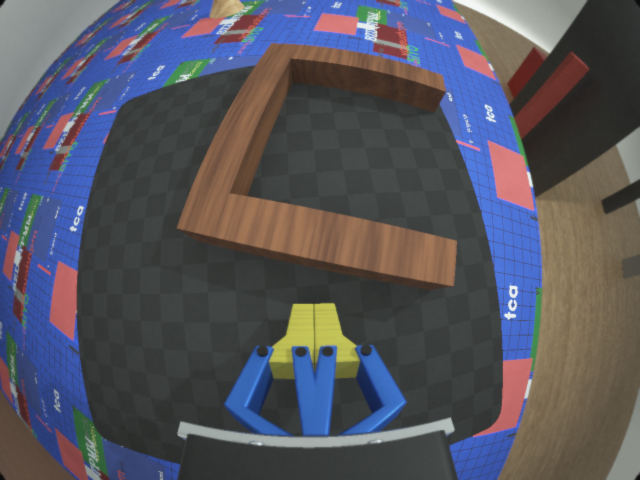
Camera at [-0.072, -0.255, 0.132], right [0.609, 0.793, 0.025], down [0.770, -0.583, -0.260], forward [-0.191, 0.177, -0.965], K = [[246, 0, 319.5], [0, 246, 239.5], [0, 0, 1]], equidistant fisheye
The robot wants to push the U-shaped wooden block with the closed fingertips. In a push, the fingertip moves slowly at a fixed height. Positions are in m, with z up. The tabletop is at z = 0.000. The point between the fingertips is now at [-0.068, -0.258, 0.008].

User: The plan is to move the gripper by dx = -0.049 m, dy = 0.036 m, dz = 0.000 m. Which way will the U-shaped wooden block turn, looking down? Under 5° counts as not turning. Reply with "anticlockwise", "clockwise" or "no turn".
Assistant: no turn

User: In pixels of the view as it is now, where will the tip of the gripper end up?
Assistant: [313, 199]

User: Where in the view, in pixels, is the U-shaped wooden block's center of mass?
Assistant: [312, 128]

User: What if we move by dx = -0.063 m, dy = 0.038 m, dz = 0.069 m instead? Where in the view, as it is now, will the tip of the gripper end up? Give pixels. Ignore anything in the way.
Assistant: [290, 83]
